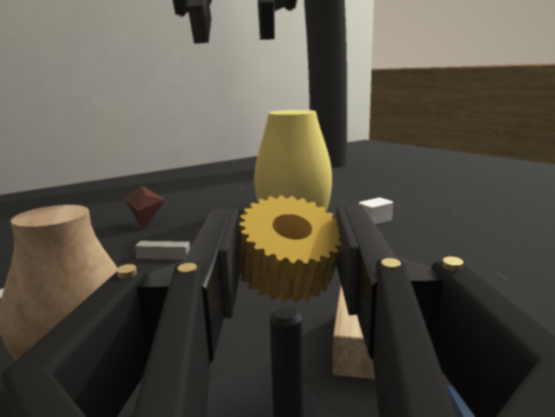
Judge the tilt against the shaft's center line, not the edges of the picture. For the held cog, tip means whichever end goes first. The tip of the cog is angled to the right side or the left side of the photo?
It is angled to the left side.
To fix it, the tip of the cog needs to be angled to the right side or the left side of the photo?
It needs to be angled to the right side.
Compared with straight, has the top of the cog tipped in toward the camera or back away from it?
It has tipped 19.7 degrees in toward the camera.
